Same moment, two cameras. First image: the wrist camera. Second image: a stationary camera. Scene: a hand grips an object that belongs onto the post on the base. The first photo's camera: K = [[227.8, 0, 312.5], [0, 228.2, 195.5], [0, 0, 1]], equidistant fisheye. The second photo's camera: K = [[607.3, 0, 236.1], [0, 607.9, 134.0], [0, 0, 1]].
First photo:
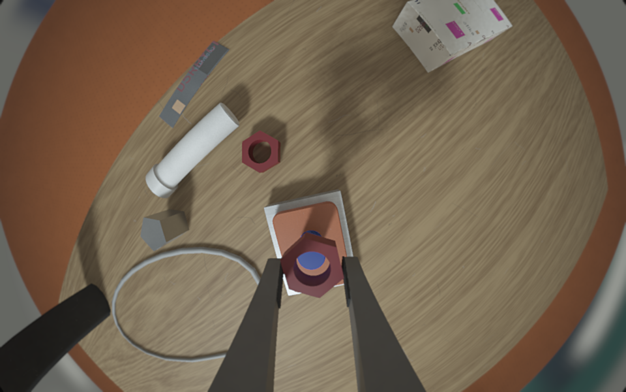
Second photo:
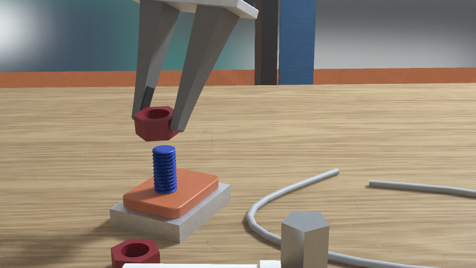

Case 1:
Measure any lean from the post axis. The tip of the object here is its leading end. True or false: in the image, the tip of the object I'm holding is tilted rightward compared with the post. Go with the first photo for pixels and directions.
True
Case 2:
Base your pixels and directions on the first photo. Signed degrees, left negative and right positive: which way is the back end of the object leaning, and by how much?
-3°
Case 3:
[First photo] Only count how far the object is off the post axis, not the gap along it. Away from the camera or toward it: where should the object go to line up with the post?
Away from it
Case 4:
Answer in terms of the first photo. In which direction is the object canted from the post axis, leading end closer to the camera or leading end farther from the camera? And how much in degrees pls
Farther, 5°
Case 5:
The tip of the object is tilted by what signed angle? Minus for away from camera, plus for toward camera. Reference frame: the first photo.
-5°
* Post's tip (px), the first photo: x=311, y=257
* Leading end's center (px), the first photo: x=313, y=260
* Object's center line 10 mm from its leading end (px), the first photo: x=312, y=266
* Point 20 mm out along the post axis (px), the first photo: x=311, y=273
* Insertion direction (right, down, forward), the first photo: [-0.01, -0.12, 0.99]
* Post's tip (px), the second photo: x=163, y=148
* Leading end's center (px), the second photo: x=158, y=132
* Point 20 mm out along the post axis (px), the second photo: x=162, y=120
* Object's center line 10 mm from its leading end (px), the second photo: x=157, y=118
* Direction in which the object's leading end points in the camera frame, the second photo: [0.02, 0.91, 0.41]
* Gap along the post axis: 11.9 mm
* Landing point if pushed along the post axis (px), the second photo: x=159, y=149
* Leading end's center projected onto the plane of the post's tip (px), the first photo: x=313, y=251
